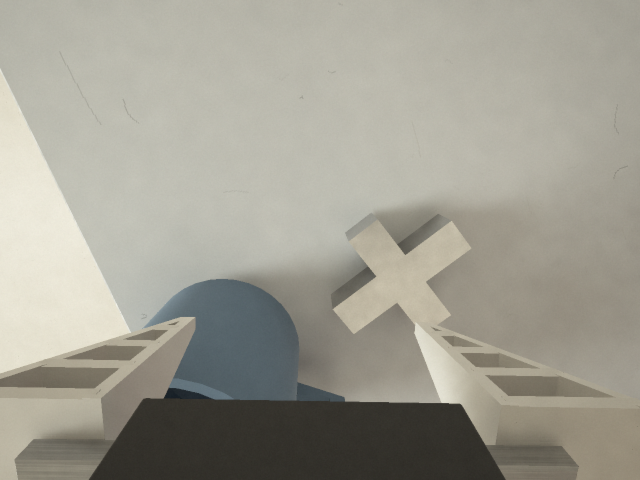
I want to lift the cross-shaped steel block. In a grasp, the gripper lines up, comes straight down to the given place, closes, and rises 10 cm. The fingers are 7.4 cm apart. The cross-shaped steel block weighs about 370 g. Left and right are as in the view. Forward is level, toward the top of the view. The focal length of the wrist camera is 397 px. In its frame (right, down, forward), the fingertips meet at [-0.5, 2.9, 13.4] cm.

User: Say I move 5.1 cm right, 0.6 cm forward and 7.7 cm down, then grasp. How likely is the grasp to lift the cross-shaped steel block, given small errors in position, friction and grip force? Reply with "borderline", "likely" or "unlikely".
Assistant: likely

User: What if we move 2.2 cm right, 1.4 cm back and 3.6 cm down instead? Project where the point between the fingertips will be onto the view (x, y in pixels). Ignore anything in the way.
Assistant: [357, 319]

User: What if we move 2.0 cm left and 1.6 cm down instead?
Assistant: [252, 307]

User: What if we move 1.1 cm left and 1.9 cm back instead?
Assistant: [275, 375]

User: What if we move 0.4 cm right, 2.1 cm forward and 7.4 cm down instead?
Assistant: [316, 223]

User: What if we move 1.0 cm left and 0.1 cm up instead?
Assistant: [277, 326]

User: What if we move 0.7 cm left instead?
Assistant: [286, 325]

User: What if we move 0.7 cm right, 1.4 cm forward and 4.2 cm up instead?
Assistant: [335, 348]

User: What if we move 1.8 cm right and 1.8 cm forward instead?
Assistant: [360, 274]
